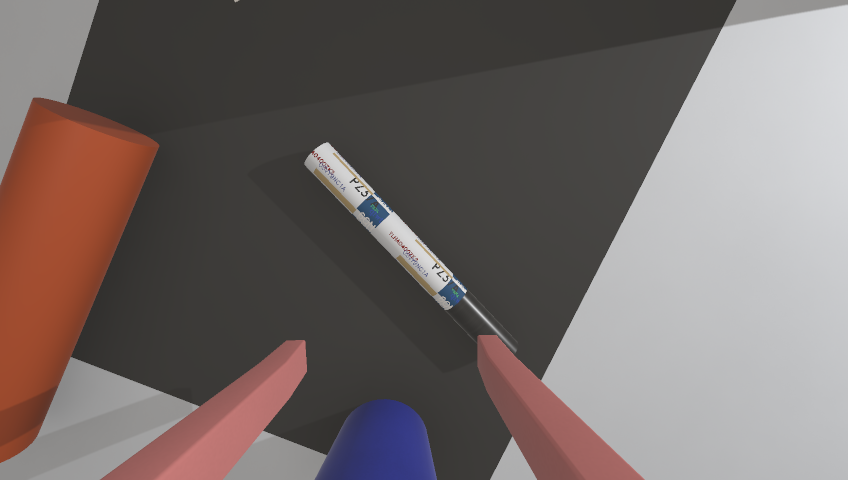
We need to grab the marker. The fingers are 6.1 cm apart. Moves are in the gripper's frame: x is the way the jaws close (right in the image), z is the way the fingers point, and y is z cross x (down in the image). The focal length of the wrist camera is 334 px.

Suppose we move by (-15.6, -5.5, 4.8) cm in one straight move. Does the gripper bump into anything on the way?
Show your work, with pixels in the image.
Path of the gripper's tip: (392, 353) to (63, 204)
Height above the table: 6.2 cm to 1.5 cm
After 10.9 cm, a finger hits the rod at (72, 239).
Answer: Yes.

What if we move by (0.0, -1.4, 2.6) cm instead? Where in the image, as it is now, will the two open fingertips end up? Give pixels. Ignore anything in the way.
(324, 297) and (466, 293)

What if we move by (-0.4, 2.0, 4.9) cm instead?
(332, 348) and (452, 344)
